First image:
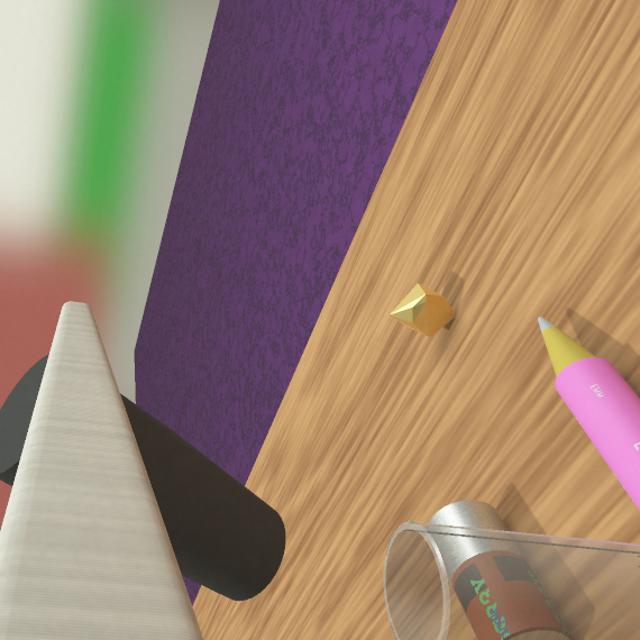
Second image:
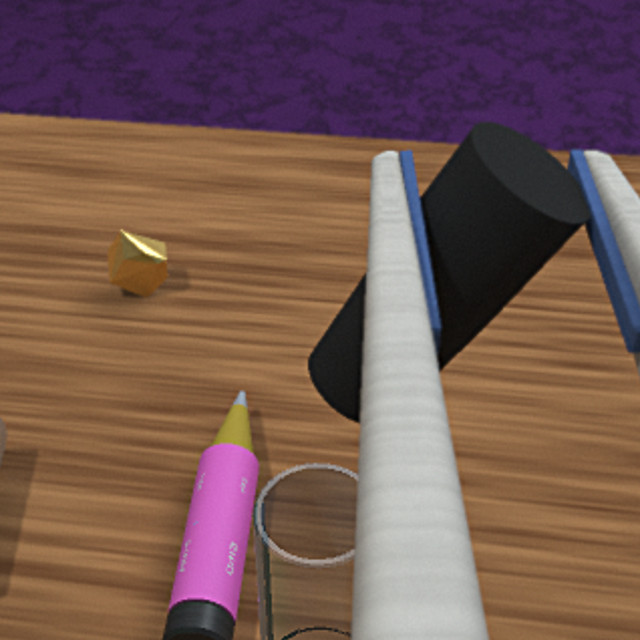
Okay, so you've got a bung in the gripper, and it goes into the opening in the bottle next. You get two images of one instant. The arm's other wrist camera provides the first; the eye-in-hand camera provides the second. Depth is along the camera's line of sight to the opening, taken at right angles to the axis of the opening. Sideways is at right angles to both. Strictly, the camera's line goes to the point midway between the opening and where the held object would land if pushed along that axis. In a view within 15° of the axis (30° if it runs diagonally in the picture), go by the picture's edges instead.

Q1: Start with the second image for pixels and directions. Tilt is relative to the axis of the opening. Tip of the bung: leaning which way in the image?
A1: Left
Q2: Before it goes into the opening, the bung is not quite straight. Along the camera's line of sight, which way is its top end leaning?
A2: Away from the camera
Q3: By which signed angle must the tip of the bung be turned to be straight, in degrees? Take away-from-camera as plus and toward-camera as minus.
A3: +2°
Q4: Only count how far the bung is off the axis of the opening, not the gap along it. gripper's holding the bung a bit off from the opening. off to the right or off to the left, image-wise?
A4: to the right
